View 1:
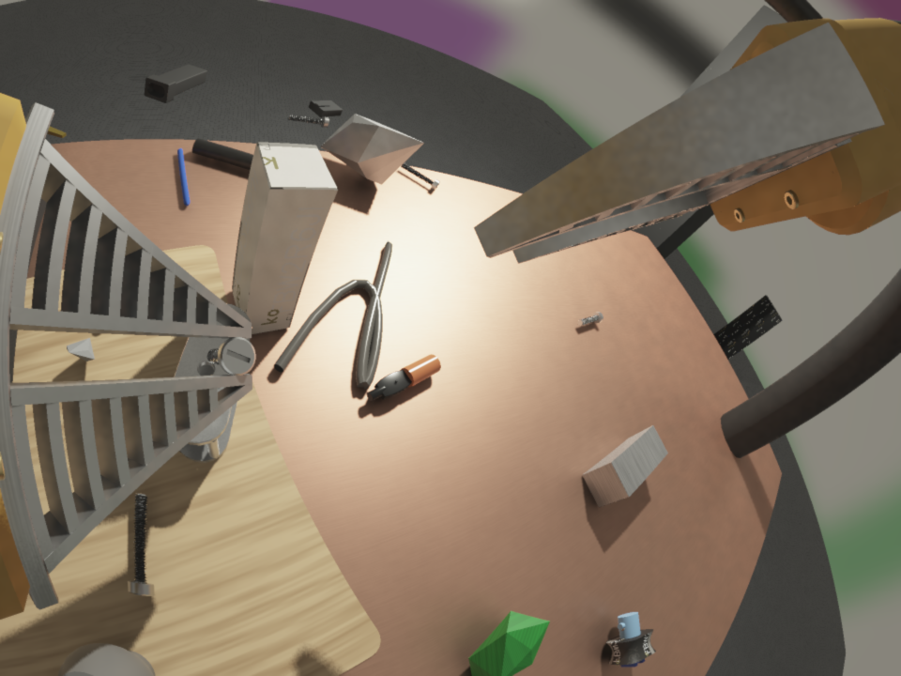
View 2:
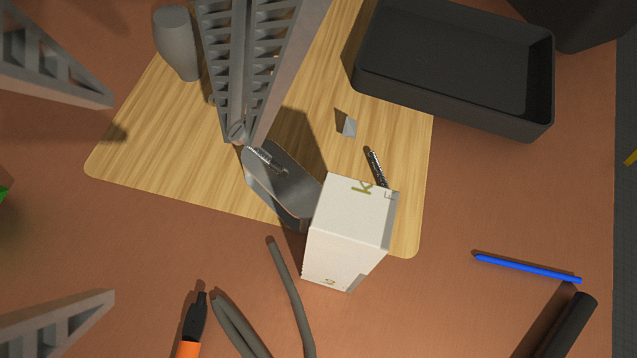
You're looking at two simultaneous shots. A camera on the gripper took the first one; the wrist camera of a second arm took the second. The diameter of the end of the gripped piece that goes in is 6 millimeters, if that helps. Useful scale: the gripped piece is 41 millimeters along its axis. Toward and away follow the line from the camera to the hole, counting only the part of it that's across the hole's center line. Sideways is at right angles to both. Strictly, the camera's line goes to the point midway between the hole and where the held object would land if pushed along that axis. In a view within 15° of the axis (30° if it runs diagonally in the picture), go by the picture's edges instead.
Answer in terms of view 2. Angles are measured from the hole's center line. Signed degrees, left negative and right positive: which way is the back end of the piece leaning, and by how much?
-31°
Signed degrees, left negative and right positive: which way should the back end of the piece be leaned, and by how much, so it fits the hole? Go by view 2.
+31°
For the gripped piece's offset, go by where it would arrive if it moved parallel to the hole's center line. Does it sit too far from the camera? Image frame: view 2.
No.
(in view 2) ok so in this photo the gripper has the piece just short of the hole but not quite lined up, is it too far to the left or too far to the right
too far to the left
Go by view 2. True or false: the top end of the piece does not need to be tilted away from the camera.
True
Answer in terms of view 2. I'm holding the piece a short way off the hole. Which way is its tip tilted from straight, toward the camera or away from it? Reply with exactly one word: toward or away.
toward
